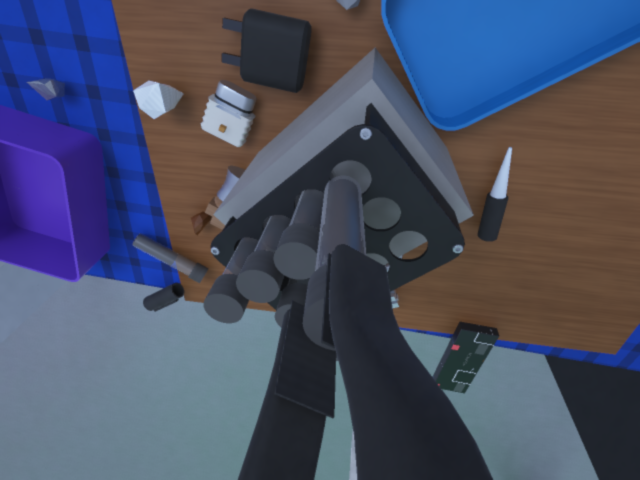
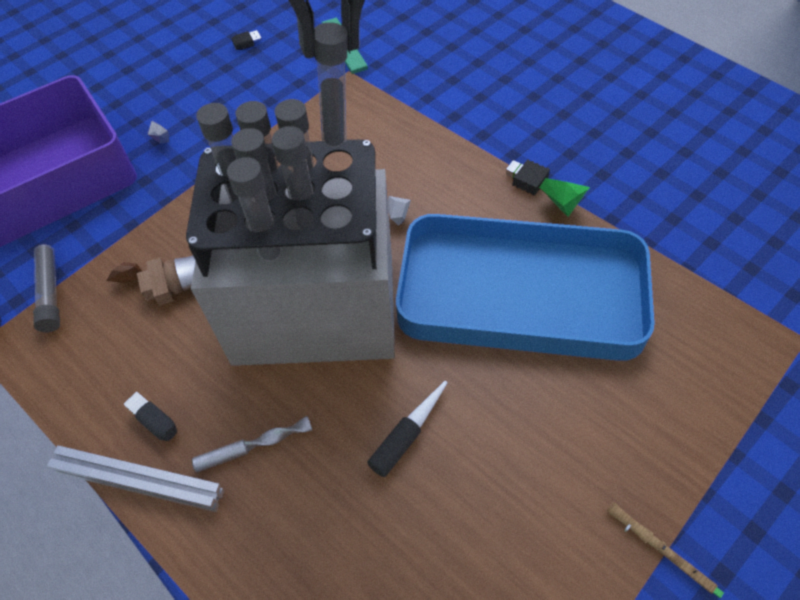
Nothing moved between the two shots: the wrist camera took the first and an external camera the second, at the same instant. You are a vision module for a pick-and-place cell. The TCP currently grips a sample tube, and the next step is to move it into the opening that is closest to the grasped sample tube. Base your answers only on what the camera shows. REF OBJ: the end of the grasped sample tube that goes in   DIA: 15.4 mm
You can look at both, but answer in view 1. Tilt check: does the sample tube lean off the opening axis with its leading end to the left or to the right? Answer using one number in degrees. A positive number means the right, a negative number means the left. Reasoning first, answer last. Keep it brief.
Leading end at x=342, y=191
30 mm back along its center line: x=342, y=227
If it were straight, that would be at x=335, y=230
The difference has a component of 5.8 px to the right
At about 2.81 px/mm, that's 5.8 / 2.81 = 2.1 mm
Its tail end leans asin(2.1 / 30) = 4° that way, so its leading end points to the left
Answer: -4
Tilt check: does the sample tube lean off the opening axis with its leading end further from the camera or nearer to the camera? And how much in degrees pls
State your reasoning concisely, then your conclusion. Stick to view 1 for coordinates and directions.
Leading end at x=342, y=191
30 mm back along its center line: x=342, y=227
If it were straight, that would be at x=335, y=230
The difference has a component of 3.9 px nearer to the camera
At about 2.35 px/mm, that's 3.9 / 2.35 = 1.7 mm
Its tail end leans asin(1.7 / 30) = 3° that way, so its leading end points further from the camera
Answer: 3° further
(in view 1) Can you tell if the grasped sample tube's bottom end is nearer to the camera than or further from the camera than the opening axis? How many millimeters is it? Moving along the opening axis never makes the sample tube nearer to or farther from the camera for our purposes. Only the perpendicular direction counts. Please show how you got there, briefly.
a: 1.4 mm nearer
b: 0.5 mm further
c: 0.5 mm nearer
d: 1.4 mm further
View 1: leading end at x=342, y=191, opening at x=350, y=180
View 2: leading end at x=334, y=140, opening at x=337, y=160
Let g be the gap along the axis, d the offset away from view 1's camera, and s the offset to the right in view 1
s ≈ -2.4 mm
In view 1 it looks 5.2 mm out along the axis: 0.43 g + 0.9 d + 0.01 s = 5.2
In view 2 it looks 12.5 mm out along the axis: 0.7 g - 0.4 d - 0.59 s = 12.5
Solving: g = 15.0 mm, d = -1.4 mm
Answer: a
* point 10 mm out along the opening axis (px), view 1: x=348, y=190
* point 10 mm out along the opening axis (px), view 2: x=335, y=148
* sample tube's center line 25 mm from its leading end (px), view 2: x=332, y=109
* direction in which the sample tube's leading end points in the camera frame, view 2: [-0.05, 0.53, 0.85]
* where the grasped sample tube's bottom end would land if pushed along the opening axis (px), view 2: x=336, y=157
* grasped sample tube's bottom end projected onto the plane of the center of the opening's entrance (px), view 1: x=345, y=176
